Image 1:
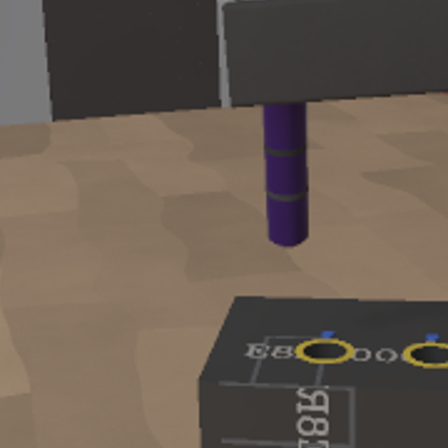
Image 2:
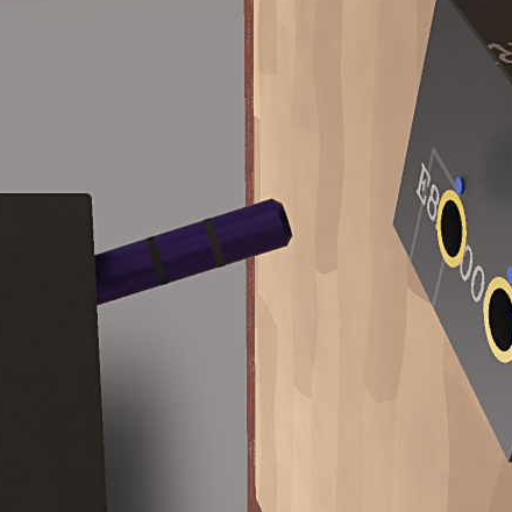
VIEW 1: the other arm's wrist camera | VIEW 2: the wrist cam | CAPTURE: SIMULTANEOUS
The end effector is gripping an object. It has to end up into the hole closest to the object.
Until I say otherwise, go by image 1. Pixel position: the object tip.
(288, 239)
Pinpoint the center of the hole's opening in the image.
(325, 351)
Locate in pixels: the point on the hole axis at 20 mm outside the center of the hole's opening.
(323, 231)
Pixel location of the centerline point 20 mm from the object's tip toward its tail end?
(285, 124)
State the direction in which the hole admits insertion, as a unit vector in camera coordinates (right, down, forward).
[0.04, 0.96, 0.29]
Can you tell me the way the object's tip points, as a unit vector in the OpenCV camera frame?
[0.06, 0.83, 0.56]
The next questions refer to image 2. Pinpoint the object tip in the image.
(286, 219)
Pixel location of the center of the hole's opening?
(451, 228)
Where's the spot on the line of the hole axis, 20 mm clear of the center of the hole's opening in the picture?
(288, 238)
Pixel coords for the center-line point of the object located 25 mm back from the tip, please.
(98, 279)
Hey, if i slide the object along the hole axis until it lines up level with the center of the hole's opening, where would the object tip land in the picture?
(436, 210)
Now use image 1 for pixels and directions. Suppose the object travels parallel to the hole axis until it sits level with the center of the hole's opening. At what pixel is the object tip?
(290, 352)
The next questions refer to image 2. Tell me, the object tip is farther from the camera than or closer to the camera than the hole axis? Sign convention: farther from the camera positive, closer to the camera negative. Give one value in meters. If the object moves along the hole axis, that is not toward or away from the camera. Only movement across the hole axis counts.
0.005
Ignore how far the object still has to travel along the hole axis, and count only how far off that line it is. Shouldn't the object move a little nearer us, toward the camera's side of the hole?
Yes
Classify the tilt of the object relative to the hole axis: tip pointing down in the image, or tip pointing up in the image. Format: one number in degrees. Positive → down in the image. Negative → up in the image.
-14
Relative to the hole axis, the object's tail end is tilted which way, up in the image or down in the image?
down
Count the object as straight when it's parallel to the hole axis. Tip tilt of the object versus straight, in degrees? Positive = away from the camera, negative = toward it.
-9°
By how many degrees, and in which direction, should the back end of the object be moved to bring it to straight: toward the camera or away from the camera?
9°, toward the camera
